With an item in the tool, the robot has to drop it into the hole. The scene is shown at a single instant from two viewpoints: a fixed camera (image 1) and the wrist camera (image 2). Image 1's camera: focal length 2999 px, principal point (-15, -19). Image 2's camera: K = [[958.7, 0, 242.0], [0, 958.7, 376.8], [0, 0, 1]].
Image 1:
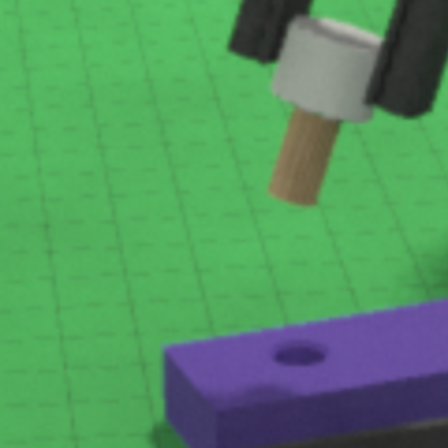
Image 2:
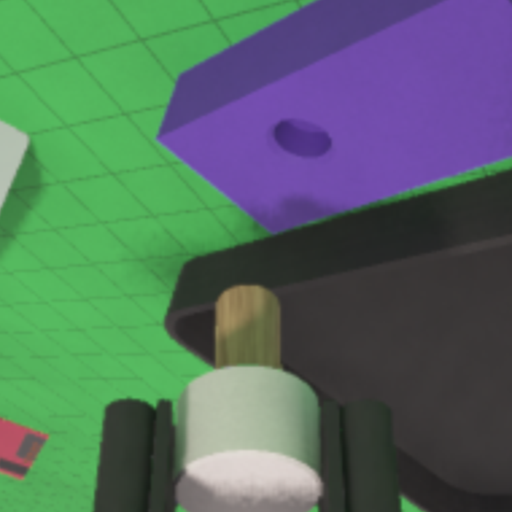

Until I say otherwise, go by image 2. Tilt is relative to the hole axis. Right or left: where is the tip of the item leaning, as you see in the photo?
left
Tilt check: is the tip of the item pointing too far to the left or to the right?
left
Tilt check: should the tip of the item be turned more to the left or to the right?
right
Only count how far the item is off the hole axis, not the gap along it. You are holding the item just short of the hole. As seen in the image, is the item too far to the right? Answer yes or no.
No
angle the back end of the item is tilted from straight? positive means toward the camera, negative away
+16°
